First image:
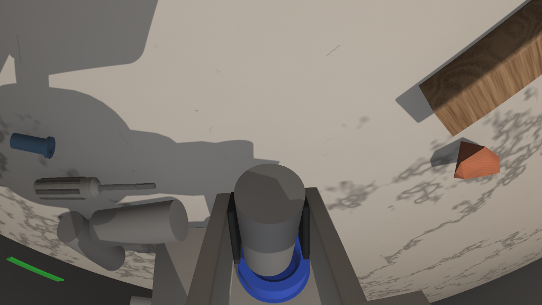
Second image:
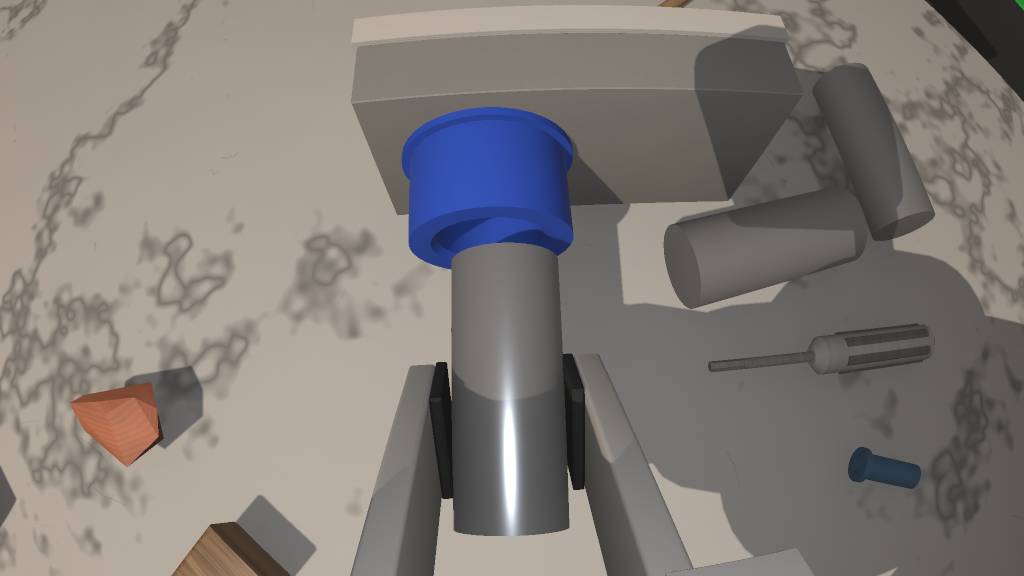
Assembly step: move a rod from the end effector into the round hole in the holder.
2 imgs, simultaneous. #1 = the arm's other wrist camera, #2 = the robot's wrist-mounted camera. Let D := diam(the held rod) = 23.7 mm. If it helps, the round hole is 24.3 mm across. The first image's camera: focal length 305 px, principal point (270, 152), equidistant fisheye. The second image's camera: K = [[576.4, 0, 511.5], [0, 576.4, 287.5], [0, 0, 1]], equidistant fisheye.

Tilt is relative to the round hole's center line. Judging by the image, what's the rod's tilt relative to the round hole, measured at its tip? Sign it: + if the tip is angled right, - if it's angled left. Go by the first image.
-2°
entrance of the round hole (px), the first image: (273, 256)
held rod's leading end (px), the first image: (268, 253)
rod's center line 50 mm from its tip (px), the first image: (269, 203)
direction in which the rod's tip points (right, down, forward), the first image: [-0.02, 0.64, 0.77]
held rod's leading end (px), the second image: (504, 262)
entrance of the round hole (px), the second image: (491, 243)
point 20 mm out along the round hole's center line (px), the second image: (495, 329)
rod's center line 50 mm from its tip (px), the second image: (510, 492)
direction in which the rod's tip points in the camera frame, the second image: [-0.03, -0.95, 0.30]
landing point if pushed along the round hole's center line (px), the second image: (503, 242)
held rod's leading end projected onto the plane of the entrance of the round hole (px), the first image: (268, 256)
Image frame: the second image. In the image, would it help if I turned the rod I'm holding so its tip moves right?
No
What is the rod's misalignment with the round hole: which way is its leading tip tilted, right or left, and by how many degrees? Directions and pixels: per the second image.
Right, 2 degrees
